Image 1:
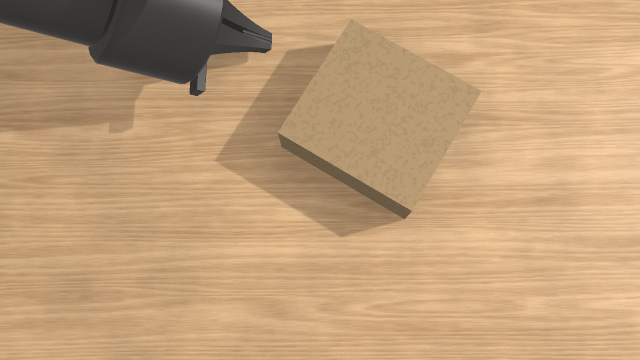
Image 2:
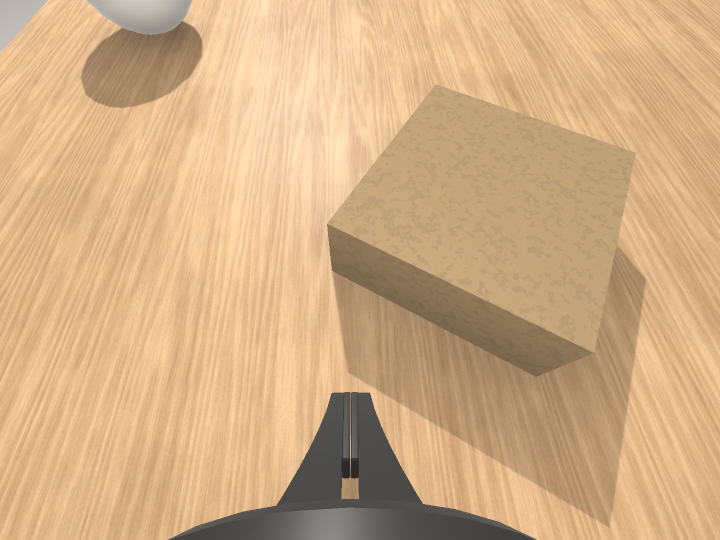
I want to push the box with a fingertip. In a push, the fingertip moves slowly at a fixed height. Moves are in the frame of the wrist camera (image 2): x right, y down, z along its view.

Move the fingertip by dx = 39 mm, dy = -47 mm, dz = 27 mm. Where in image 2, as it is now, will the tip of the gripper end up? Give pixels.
[452, 254]

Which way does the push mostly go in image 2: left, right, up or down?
up

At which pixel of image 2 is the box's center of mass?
[479, 213]

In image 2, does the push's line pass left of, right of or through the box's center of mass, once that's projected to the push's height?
Through it

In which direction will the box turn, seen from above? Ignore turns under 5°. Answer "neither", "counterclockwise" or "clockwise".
neither
